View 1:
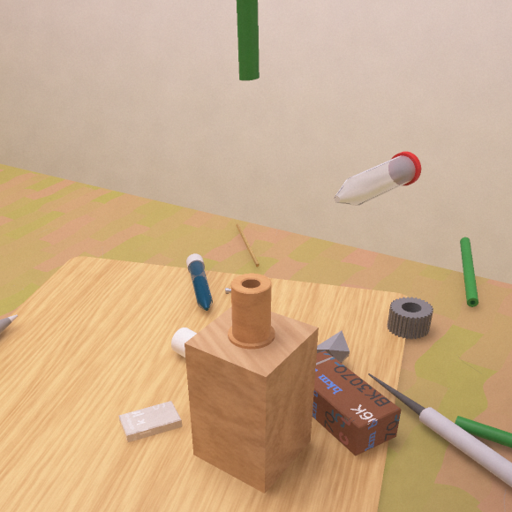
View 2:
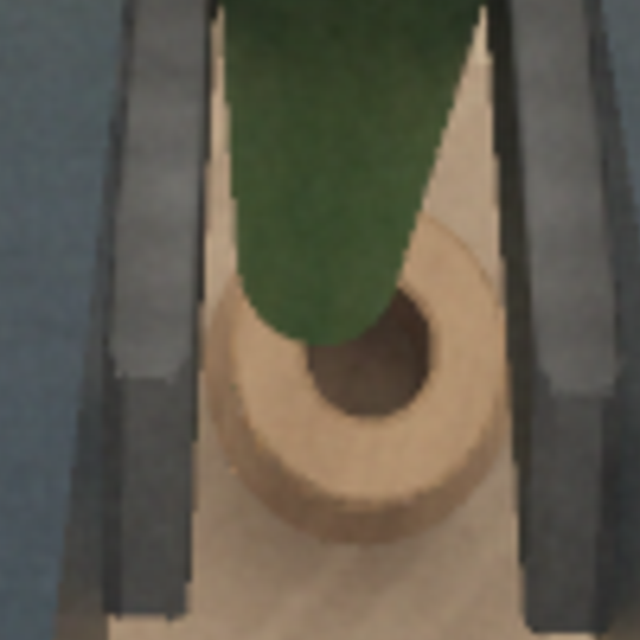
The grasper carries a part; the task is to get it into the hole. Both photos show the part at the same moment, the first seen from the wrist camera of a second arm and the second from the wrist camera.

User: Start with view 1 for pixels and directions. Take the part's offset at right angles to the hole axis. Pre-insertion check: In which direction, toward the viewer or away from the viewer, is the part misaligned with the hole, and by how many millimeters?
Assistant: Toward the viewer, 4.4 mm
